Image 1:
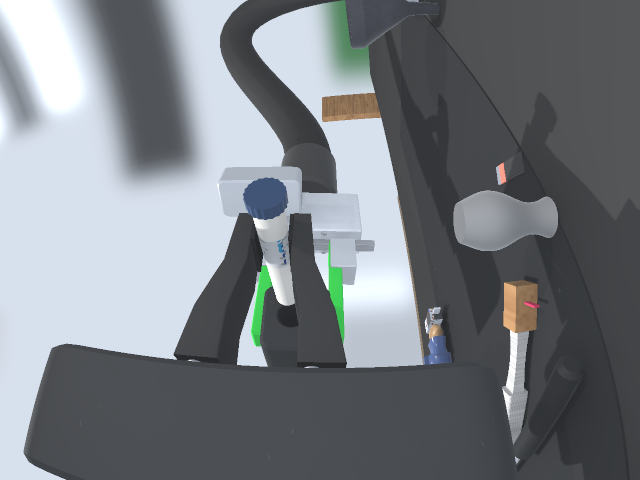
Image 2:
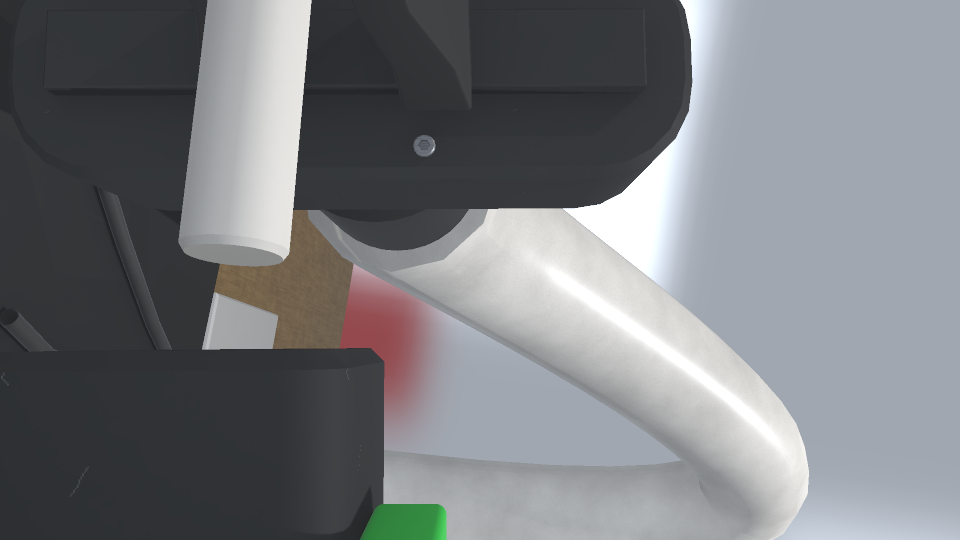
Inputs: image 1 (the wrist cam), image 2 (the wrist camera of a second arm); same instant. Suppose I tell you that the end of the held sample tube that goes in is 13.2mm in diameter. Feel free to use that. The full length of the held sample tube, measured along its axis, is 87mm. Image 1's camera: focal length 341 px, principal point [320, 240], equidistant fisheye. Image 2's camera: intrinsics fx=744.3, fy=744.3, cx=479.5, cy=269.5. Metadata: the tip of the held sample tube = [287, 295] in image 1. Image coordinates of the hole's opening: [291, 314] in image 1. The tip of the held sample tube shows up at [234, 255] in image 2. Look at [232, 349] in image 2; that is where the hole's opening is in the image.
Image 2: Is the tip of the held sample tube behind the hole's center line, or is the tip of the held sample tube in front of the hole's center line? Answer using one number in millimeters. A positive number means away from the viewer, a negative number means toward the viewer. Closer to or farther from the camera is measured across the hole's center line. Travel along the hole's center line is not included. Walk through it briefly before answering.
Image 2: tip at [234, 255], hole at [232, 349]
Image 1: tip at [287, 295], hole at [291, 314]
Let g be the gap along the axis, d the offset away from image 2's camera, and s the offset to the right in image 2
s ≈ -0.1 mm
In image 2 it looks 11.6 mm out along the axis: 1.0 g = 11.6
In image 1 it looks 10.8 mm out along the axis: 0.49 g - 0.86 d - 0.15 s = 10.8
Solving: g = 11.6 mm, d = -5.9 mm
=> -5.9
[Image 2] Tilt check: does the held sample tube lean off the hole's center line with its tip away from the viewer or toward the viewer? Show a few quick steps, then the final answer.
If it were straight, the held sample tube would be seen about 97° from end-on
It's seen about 102° from end-on
Its back end leans 102 - 97 = 5° away from the viewer, so its tip points toward the viewer
=> toward
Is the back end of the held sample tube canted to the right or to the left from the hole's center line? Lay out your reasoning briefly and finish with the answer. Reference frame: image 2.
Tip at [234, 255]
30 mm back along its center line: [257, 37]
If it were straight, that would be at [240, 24]
The difference has a component of 17.5 px to the right
At about 8.04 px/mm, that's 17.5 / 8.04 = 2.2 mm
Its back end leans asin(2.2 / 30) = 4° that way, so its tip points to the left
=> right
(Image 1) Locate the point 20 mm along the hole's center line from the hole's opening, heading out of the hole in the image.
[289, 296]
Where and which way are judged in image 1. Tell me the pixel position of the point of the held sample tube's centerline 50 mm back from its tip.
[276, 248]
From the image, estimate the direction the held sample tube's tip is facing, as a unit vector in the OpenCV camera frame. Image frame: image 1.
[0.02, 0.57, 0.82]
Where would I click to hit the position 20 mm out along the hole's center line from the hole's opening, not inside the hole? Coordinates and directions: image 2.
[236, 198]
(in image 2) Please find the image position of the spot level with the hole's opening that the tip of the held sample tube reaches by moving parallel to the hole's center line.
[231, 349]
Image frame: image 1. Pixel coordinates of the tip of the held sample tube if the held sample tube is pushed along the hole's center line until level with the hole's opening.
[289, 306]
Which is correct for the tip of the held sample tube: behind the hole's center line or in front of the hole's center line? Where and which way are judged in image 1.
behind
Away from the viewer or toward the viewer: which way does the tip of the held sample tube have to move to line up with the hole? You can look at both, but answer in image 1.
toward
